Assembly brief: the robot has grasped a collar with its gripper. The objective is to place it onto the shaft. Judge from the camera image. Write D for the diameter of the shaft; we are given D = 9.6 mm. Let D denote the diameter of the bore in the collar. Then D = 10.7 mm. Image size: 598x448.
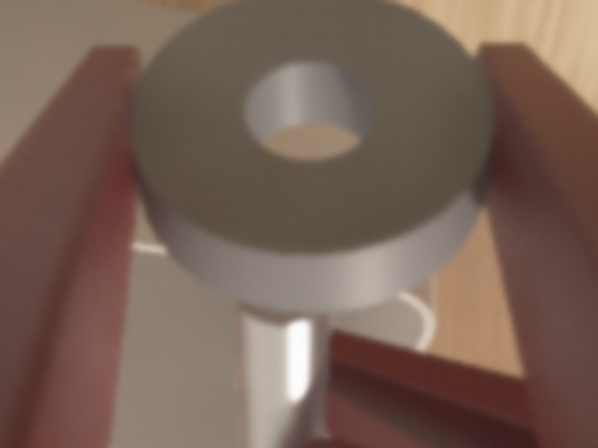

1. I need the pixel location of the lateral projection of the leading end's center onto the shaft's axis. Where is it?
[282, 135]
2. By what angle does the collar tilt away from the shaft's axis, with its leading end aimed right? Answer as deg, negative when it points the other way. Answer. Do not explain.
2
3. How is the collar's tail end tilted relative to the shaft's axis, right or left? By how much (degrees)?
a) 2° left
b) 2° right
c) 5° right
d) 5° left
a
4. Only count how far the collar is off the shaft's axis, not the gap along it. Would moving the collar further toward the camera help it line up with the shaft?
No
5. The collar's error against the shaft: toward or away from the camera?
Toward
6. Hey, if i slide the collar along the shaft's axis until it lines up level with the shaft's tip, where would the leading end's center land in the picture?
[308, 319]
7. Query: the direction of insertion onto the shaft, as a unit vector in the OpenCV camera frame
[0.01, 0.72, 0.69]
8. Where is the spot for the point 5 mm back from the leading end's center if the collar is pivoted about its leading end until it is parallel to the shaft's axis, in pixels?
[313, 129]
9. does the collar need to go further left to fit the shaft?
yes
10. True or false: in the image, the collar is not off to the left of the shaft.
True
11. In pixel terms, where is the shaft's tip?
[282, 286]
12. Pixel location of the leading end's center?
[312, 169]
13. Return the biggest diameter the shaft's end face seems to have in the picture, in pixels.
98 px
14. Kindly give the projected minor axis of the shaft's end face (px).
79 px
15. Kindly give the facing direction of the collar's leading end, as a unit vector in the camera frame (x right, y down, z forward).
[0.05, 0.70, 0.71]
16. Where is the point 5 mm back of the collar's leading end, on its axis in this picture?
[310, 130]
